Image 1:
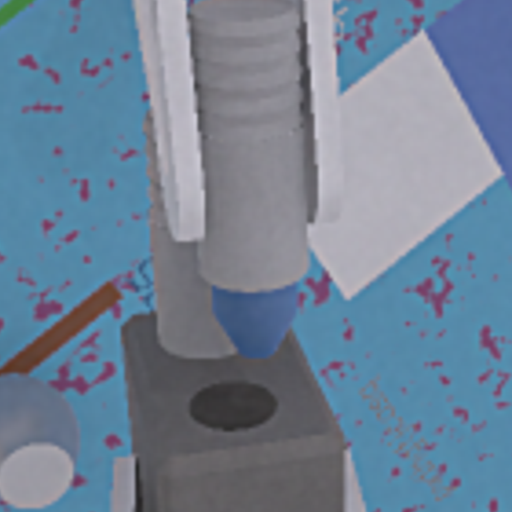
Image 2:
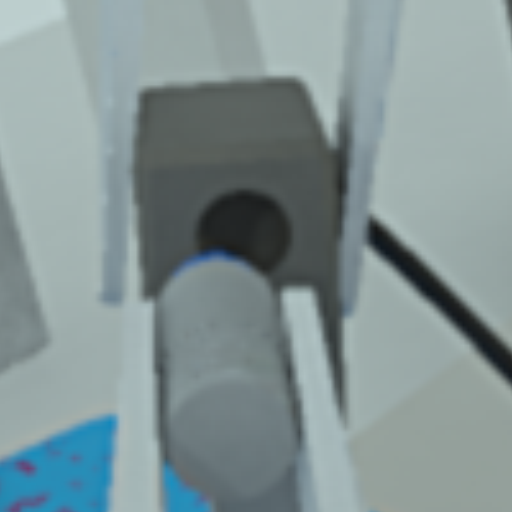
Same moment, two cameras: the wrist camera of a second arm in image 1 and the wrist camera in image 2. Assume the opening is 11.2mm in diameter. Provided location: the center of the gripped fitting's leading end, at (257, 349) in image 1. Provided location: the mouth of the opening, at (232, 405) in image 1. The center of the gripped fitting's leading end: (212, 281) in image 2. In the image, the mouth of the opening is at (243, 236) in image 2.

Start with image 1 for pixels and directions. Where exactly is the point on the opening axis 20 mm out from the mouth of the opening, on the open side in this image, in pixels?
(225, 262)
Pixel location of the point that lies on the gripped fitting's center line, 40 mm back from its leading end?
(243, 40)
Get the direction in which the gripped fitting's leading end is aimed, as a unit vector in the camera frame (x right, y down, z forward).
[0.08, 0.87, 0.49]
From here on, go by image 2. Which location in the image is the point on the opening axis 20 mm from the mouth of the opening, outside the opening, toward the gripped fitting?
(254, 294)
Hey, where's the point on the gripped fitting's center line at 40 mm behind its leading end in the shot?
(229, 424)
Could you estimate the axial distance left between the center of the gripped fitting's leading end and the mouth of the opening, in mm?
5.6 mm
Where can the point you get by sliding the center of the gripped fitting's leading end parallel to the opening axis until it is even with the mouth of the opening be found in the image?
(211, 265)
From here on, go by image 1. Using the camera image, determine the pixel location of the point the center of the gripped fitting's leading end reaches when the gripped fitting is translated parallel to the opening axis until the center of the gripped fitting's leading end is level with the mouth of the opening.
(258, 387)
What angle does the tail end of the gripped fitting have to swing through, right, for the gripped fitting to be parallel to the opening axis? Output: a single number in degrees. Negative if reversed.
0
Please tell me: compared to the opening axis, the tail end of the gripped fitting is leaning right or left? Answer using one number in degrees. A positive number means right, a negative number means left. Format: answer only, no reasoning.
0
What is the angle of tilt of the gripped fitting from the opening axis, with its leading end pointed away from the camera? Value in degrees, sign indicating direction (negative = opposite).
0
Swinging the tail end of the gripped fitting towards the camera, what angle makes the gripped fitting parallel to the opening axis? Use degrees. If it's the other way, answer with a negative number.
0
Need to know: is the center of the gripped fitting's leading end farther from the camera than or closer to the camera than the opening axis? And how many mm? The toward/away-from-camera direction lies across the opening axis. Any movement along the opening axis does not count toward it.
farther, 4.0 mm
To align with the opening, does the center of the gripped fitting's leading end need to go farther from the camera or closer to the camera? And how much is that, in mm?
closer, 4.0 mm
